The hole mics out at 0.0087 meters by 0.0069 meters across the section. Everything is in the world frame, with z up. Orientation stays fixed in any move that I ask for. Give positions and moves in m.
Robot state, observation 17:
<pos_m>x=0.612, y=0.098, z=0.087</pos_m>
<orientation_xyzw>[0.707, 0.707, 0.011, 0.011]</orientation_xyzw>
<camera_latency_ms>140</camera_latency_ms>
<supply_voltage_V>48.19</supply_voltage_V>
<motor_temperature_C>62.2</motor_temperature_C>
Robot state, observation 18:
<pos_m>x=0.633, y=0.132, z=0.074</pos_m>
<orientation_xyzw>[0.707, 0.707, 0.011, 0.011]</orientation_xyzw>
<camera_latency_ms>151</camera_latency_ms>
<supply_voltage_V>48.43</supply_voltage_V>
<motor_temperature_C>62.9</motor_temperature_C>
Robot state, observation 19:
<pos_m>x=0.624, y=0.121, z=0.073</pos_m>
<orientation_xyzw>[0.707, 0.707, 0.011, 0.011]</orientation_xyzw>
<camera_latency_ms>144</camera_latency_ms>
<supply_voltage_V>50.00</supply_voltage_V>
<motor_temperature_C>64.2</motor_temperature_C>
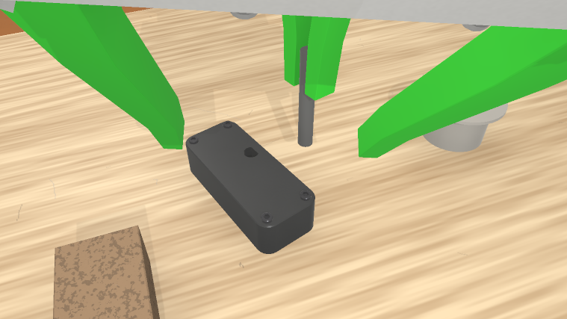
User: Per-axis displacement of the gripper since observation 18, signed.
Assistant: x=-0.009, y=-0.011, z=-0.001

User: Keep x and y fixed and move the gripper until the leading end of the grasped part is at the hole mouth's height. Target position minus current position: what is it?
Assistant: x=0.000, y=0.000, z=-0.002
